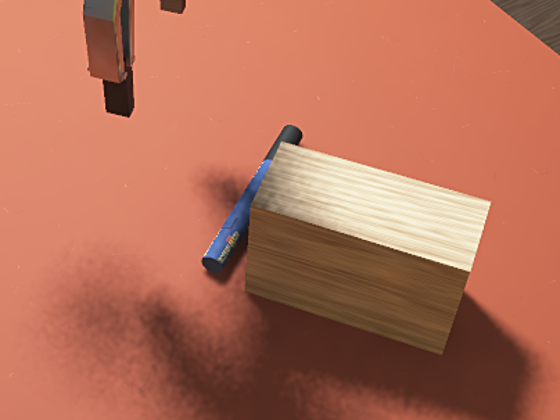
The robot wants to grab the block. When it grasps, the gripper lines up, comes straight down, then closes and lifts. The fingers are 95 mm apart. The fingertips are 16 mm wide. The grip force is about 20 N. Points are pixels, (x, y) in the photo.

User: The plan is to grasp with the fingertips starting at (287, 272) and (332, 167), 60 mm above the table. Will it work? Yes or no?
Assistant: Yes
